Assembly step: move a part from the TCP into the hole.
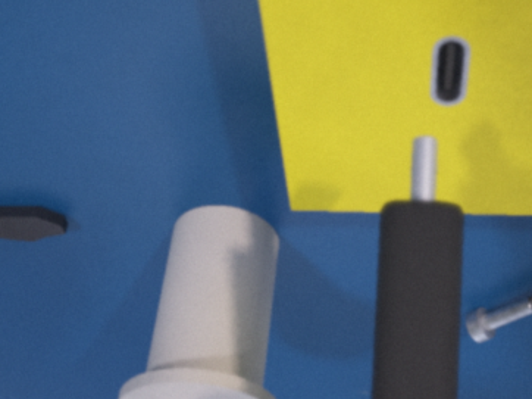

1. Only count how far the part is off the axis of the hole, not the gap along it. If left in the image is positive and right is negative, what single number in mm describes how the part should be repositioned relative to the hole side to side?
-2.7 mm

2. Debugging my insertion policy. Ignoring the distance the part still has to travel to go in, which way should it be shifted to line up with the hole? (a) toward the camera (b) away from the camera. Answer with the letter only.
b

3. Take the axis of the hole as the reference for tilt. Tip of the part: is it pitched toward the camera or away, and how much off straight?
Toward, 25°

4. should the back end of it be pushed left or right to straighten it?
right

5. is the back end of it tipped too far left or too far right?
left

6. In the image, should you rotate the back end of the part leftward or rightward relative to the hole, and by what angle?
Rightward, 3°
